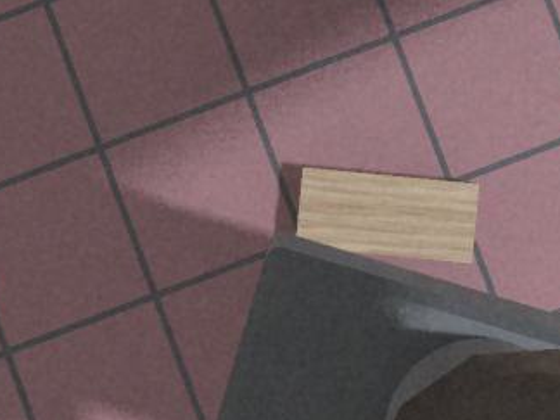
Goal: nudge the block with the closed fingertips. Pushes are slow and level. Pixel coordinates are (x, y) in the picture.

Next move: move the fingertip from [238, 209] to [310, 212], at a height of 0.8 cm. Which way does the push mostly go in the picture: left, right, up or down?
right

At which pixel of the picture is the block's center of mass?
[386, 213]

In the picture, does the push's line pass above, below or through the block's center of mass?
Through it

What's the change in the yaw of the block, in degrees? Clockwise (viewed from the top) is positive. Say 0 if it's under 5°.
0
